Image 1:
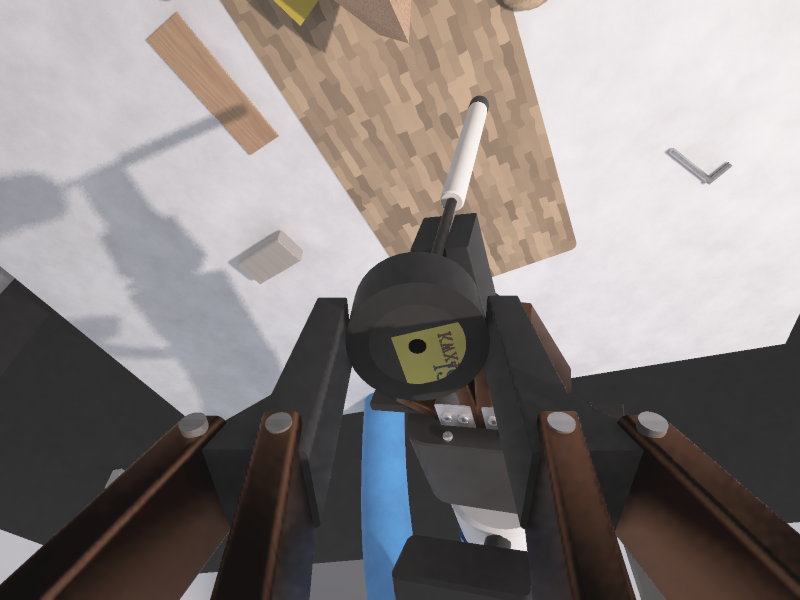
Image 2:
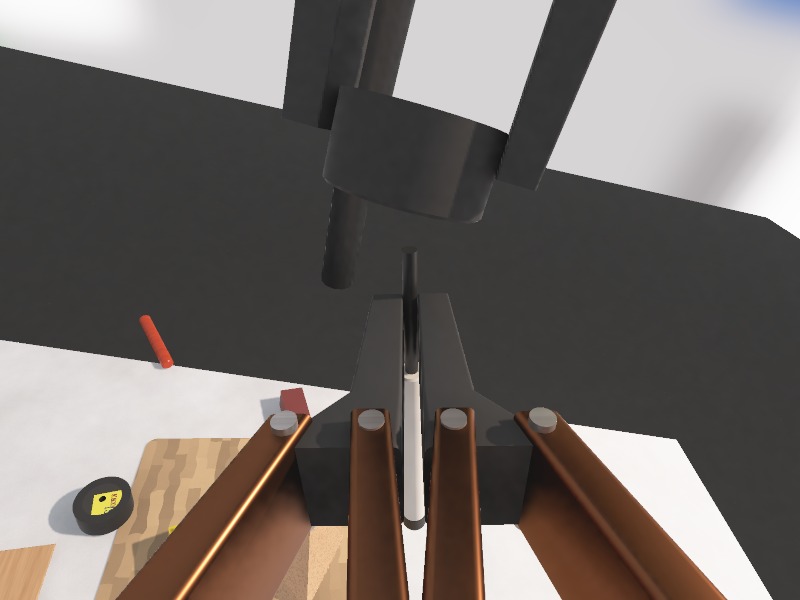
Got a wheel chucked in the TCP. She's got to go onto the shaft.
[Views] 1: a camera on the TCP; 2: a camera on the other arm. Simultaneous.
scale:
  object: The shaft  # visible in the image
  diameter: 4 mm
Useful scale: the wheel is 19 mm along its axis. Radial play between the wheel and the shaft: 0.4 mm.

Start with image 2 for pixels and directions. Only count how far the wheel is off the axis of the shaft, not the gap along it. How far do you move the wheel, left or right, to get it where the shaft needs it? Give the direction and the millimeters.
1.5 mm right

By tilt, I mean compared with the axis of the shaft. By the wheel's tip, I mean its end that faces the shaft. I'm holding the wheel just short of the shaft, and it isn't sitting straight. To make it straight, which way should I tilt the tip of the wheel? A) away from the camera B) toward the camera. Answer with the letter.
A

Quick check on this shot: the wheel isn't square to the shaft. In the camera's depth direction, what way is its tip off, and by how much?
Toward the camera, 14.3°

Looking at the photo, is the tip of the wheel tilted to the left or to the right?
To the left.
